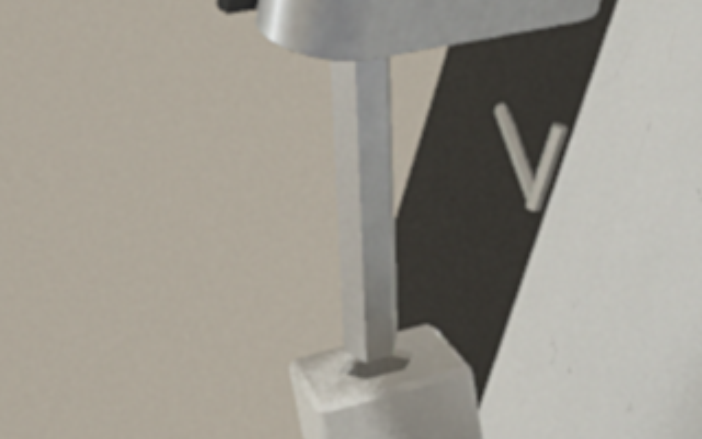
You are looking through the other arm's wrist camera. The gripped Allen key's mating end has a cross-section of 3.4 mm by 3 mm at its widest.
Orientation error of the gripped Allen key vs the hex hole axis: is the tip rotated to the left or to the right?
left
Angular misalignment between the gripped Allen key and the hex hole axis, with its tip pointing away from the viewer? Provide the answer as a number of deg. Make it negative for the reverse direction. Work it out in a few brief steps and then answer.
If it were straight, the gripped Allen key would be seen about 69° from end-on
It's seen about 49° from end-on
Its rear end leans 69 - 49 = 20° toward the viewer, so its tip points away from the viewer
Answer: 20
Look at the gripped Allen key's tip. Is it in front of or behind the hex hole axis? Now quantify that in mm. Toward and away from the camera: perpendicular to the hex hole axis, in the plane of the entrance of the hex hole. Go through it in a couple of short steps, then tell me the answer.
Tip at (370, 346), hex hole at (377, 362)
Gap along the axis ≈ 1.1 mm
Pushed straight in, it lands at (373, 363)
Its miss has a component of 0.2 px toward the viewer
Scale that way ≈ 6.09 px/mm
Offset = 0.2 / 6.09 = 0.0 mm
Answer: 0.0 mm
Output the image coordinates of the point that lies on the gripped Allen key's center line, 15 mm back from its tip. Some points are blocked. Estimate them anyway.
(363, 144)
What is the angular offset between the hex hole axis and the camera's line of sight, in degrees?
68°
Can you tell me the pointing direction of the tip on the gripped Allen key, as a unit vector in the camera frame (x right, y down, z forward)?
[-0.05, 0.78, 0.62]
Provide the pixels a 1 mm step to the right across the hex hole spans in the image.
16.5
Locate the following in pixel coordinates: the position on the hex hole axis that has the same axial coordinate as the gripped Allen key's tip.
(374, 345)
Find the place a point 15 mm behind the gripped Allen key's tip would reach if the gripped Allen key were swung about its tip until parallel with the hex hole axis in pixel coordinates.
(326, 110)
